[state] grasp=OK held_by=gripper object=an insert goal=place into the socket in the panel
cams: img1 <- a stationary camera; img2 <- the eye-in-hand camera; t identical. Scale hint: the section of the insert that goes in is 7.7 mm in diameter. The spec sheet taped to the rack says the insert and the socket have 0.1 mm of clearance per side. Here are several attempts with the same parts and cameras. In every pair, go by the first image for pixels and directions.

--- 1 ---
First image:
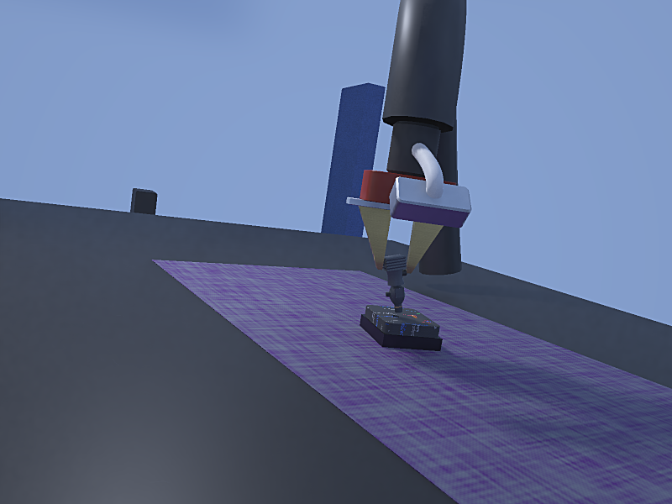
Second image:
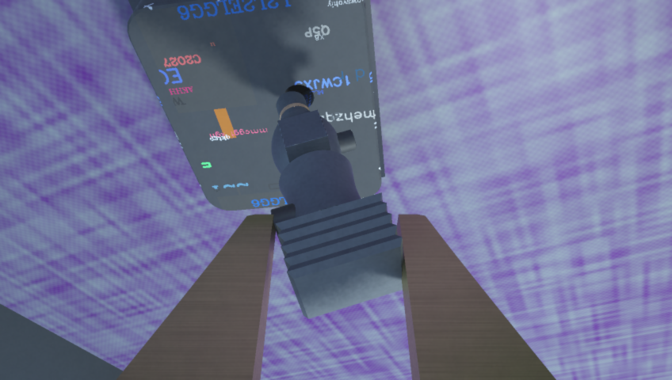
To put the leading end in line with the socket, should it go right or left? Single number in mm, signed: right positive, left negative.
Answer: -2
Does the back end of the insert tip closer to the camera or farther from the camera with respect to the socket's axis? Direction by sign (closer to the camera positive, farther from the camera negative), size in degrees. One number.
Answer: +3
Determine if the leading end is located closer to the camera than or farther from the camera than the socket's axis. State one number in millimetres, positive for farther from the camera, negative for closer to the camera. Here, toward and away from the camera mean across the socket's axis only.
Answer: -1
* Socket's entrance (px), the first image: (395, 316)

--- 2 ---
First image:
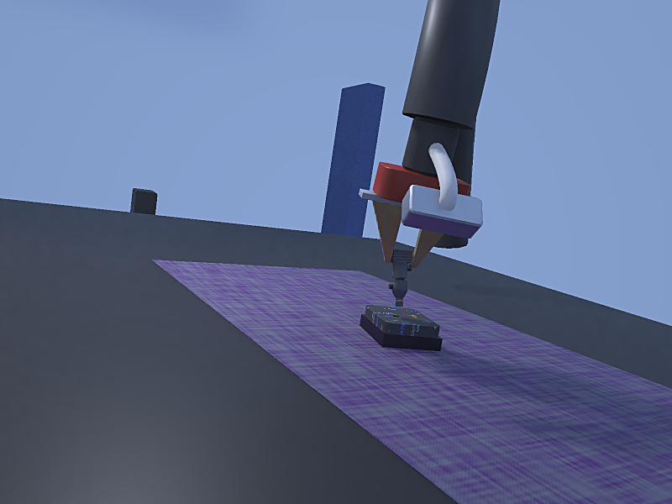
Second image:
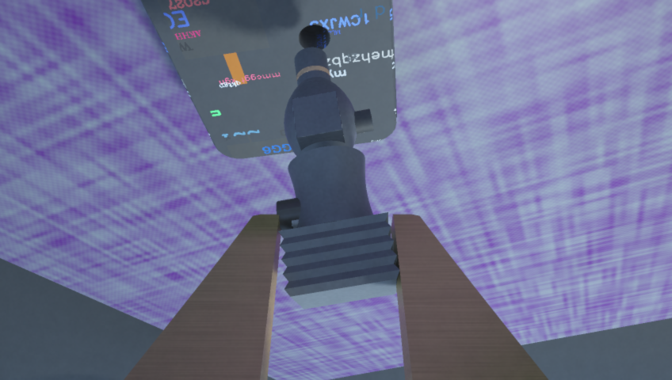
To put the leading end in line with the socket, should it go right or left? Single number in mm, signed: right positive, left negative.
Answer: -2
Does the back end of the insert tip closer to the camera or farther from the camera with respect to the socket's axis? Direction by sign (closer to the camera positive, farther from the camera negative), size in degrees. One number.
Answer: -11
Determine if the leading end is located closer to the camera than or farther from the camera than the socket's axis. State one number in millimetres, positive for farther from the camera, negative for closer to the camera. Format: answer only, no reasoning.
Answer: -2
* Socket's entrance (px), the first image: (395, 316)

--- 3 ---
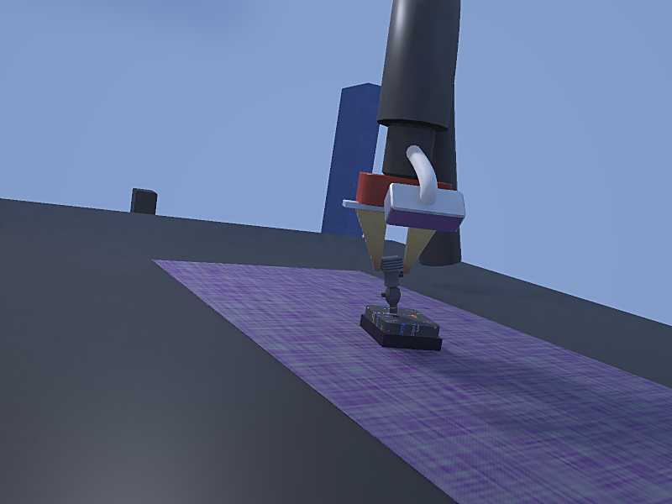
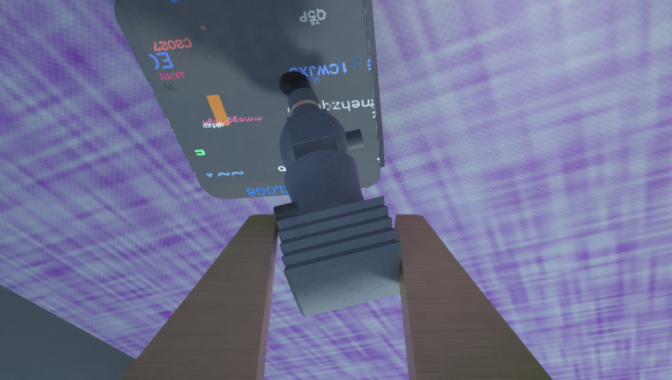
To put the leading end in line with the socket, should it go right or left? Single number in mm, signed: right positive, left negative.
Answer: +3
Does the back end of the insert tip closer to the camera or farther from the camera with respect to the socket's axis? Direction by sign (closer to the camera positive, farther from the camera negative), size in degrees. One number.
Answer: +4
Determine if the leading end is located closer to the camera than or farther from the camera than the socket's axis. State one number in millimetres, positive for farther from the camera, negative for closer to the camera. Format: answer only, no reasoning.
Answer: +2
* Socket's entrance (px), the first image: (395, 316)

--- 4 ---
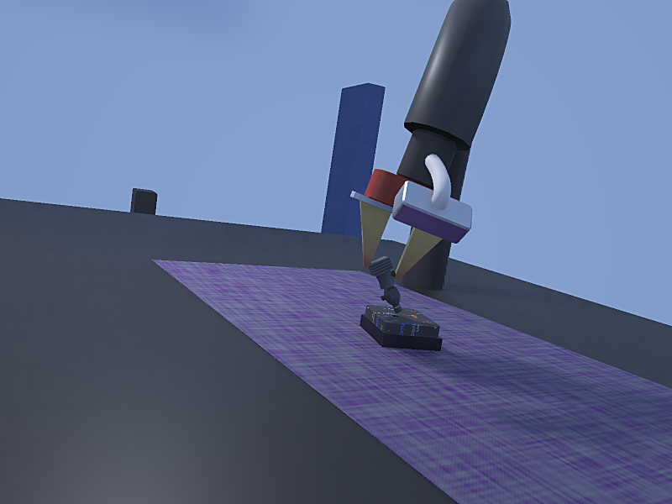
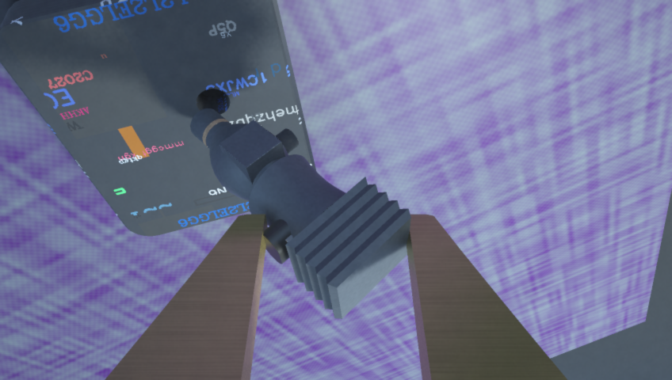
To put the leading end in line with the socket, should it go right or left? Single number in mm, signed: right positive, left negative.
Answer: -2
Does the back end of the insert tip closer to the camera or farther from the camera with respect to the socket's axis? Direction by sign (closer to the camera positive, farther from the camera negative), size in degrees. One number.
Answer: +6
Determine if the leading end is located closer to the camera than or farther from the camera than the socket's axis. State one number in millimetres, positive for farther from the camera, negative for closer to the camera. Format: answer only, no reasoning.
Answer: +3
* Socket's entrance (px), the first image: (395, 316)

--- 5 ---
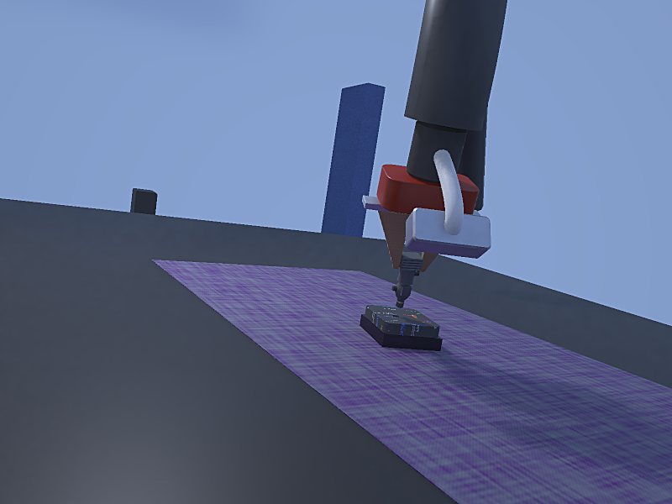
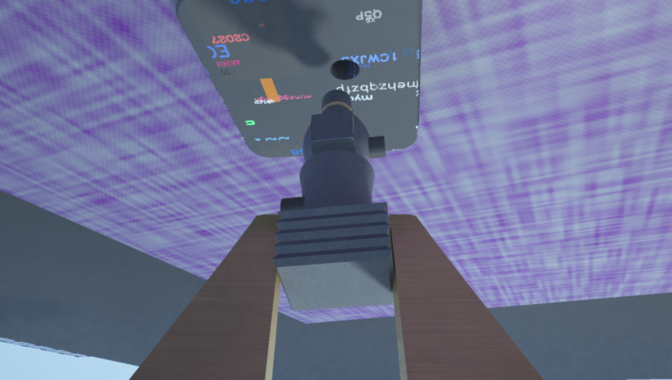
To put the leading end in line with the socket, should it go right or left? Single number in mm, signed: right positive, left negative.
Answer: -2
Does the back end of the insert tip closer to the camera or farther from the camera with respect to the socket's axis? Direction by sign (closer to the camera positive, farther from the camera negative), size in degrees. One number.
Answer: +16
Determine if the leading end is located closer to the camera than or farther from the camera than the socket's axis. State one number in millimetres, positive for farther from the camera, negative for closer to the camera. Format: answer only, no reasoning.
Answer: +1
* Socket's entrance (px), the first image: (395, 316)
